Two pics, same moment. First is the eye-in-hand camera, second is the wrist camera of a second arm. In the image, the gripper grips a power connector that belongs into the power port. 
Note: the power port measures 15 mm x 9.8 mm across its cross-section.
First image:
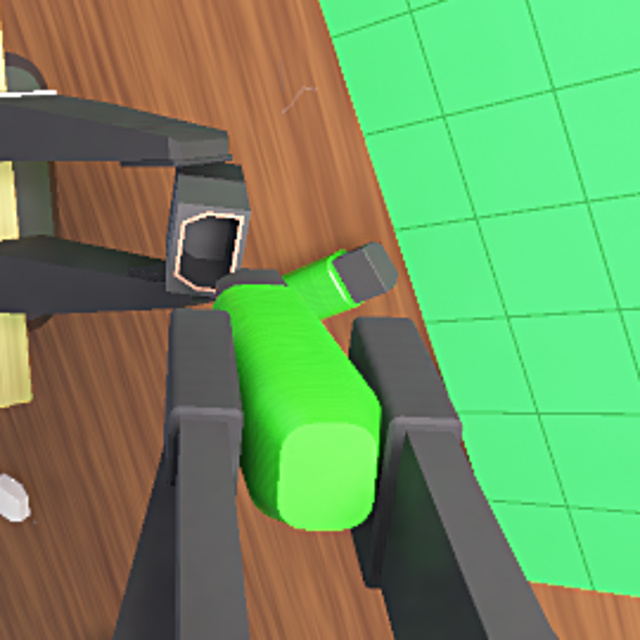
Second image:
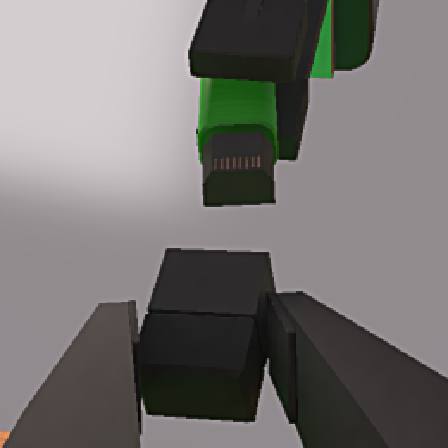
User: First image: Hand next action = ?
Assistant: Tilt the power connector's tail end 6° left and 10° farther from the camera, pivoting on its tip. Twist it 5° clockwise, as seen from its tail end. Move the power connector 4.9 mm left and 1.7 mm farther from the camera. Then slide it straight in.
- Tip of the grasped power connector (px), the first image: [243, 312]
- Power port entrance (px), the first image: [207, 252]
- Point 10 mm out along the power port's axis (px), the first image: [209, 276]
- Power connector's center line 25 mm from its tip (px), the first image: [273, 370]
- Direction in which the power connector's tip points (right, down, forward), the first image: [-0.03, -0.21, 0.98]
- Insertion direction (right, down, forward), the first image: [0.05, -0.39, 0.92]
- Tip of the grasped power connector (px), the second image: [238, 188]
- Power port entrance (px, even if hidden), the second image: [222, 276]
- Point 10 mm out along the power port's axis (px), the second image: [233, 235]
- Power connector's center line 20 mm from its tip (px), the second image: [237, 129]
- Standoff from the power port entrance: 27.0 mm
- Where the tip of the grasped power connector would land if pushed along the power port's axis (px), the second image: [211, 291]
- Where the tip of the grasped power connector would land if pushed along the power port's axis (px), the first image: [232, 241]

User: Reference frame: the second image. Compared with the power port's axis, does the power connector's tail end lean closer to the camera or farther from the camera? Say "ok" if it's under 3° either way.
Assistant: Farther

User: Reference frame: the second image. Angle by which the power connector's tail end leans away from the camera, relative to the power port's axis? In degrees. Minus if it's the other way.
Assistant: 7
